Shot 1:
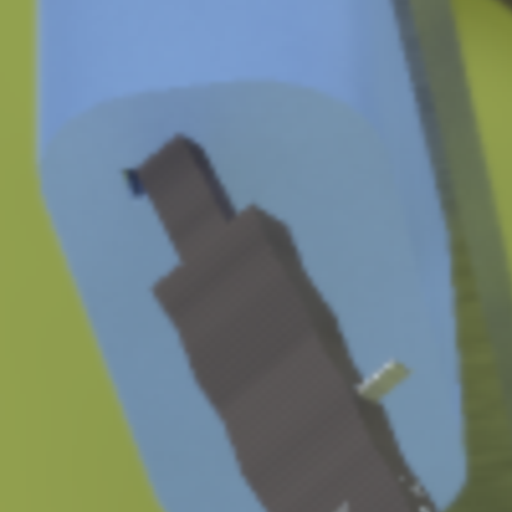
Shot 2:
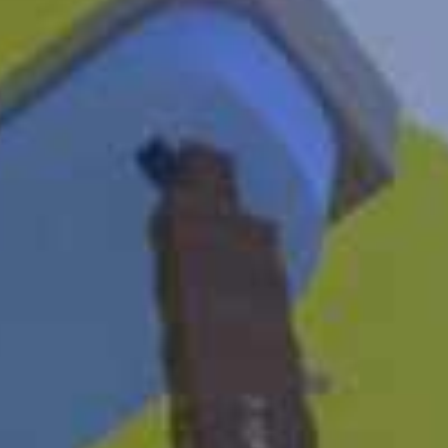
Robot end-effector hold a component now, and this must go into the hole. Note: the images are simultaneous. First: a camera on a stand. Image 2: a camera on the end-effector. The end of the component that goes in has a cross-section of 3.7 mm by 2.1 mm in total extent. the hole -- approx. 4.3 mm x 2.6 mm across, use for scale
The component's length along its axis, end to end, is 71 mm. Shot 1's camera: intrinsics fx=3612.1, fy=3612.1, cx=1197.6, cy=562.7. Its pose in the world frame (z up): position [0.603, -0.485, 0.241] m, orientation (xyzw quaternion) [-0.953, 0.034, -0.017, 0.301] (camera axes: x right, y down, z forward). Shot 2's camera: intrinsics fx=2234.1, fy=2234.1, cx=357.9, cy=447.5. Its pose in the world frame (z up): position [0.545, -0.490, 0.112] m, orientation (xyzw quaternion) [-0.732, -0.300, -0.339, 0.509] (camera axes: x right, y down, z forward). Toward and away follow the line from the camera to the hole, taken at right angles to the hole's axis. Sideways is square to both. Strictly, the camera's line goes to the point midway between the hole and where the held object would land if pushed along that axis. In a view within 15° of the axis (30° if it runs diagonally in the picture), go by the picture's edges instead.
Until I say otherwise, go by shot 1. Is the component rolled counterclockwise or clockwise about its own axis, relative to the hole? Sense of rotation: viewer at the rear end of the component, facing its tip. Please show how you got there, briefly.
Across its tip, its midline runs from [145, 175] to [190, 137]
Matched to the hole, that would run from [138, 168] to [196, 145]
So it's rolled about 28° counterclockwise
Answer: Counterclockwise
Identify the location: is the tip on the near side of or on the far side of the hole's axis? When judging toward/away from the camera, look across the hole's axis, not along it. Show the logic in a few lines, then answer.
Shot 1: tip at [167, 156], hole at [165, 181]
Shot 2: tip at [202, 157], hole at [164, 169]
Let g be the gap along the axis, d the offset away from shot 1's camera, and s the offset to the right in shot 1
s ≈ 0.2 mm
In shot 1 it looks -1.5 mm out along the axis: 0.74 g + 0.67 d = -1.5
In shot 2 it looks 2.2 mm across the axis (right is positive): -0.65 d + 0.76 s = 2.2
Solving: g = 0.8 mm, d = -3.2 mm
Answer: Near side
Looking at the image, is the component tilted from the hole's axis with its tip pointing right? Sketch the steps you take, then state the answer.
Tip at [167, 156]
20 mm back along its center line: [288, 392]
If it were straight, that would be at [173, 413]
The difference has a component of 115.5 px right
At about 17.79 px/mm, that's 115.5 / 17.79 = 6.5 mm
Its rear end leans asin(6.5 / 20) = 19° that way, so its tip points left
Answer: No
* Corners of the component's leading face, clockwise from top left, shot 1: [134, 169], [179, 131], [201, 144], [156, 182]
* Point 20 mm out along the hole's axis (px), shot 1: [170, 435]
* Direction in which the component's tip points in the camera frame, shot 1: [-0.49, -0.74, 0.46]
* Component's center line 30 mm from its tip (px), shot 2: [240, 415]
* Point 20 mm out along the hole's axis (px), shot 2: [128, 253]
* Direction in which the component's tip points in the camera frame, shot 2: [-0.13, -0.62, 0.77]
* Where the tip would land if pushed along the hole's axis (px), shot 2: [203, 154]
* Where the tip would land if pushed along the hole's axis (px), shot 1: [167, 147]
